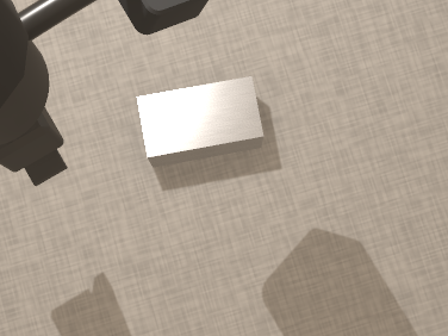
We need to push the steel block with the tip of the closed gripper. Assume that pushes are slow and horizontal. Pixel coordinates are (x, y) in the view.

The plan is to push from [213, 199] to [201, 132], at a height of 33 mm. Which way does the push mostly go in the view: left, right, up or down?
up

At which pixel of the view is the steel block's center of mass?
[200, 123]

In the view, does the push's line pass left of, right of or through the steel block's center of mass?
Through it

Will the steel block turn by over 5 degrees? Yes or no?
No
